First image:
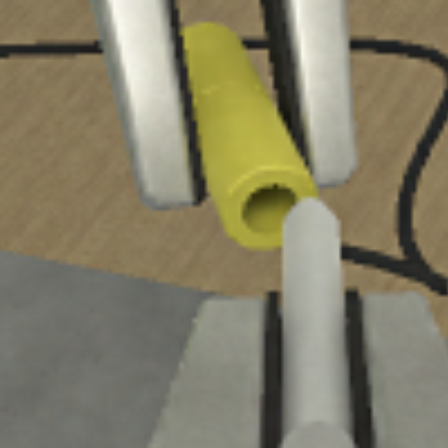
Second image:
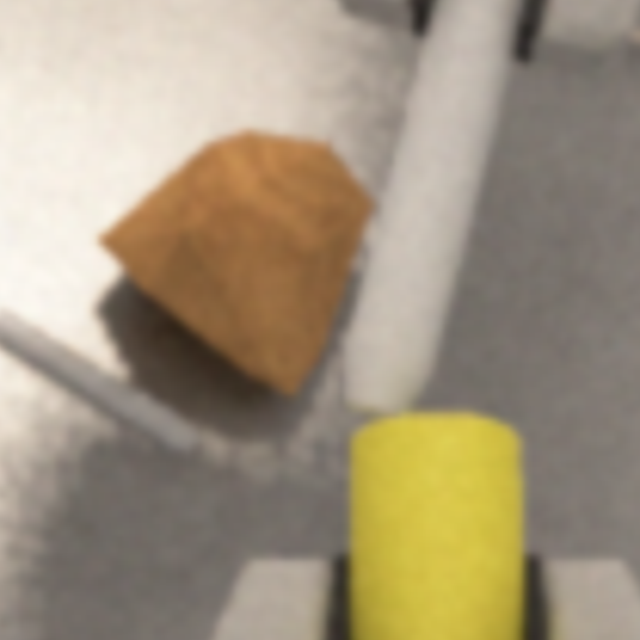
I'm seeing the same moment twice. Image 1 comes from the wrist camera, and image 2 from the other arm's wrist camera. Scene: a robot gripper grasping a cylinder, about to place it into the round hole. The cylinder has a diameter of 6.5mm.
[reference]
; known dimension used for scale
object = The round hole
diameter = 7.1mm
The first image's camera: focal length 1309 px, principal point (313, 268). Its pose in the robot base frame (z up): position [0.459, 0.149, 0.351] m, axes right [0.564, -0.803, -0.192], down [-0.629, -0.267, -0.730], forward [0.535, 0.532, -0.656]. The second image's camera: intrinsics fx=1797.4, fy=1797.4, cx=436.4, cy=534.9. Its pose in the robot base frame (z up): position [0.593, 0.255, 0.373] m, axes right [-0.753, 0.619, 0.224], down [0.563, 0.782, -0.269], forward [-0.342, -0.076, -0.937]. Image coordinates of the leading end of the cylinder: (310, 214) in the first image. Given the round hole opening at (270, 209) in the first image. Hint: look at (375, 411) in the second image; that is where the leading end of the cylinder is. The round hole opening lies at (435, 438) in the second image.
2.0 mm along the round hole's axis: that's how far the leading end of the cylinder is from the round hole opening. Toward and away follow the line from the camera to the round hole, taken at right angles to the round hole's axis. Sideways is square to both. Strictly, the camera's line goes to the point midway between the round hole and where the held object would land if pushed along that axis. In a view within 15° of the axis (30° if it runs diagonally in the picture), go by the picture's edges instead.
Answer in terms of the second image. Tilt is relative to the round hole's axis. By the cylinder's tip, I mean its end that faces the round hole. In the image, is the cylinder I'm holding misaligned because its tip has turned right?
No

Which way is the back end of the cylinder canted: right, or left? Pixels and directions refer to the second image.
It's canted right.
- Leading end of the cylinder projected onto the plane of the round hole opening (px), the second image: (375, 438)
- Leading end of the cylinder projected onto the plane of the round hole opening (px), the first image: (305, 205)
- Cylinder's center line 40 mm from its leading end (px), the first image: (316, 390)
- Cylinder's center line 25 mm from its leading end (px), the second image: (460, 82)
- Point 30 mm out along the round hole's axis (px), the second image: (433, 59)

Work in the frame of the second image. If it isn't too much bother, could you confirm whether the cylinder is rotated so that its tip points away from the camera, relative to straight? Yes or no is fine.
Yes

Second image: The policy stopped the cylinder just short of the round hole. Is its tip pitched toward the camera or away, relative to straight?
Its tip is pitched away from the camera.
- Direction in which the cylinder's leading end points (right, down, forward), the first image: [-0.02, -0.45, 0.89]

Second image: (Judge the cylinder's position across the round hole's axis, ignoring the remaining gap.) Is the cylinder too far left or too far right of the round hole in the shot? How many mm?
Left, 4.4 mm

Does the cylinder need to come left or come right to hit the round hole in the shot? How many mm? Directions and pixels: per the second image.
Right, 4.4 mm
